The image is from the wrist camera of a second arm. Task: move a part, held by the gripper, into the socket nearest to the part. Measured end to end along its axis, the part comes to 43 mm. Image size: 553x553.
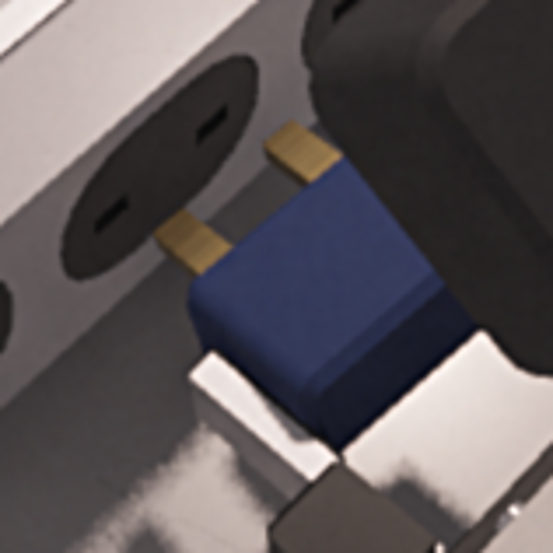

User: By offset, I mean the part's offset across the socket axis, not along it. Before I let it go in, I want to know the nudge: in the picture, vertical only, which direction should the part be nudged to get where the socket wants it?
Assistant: Down
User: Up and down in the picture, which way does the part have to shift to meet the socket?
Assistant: Down
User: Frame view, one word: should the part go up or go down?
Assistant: down
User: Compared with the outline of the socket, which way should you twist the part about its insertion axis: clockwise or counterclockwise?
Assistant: Twist it clockwise.
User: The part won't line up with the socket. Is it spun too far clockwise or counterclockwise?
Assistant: It's spun 3.4° too far counterclockwise.
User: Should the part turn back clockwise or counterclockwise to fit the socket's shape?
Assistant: clockwise
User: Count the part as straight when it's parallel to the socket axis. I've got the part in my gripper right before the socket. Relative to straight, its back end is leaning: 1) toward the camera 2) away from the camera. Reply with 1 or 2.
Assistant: 1
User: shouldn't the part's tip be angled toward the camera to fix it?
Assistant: yes
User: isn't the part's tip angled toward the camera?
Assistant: no
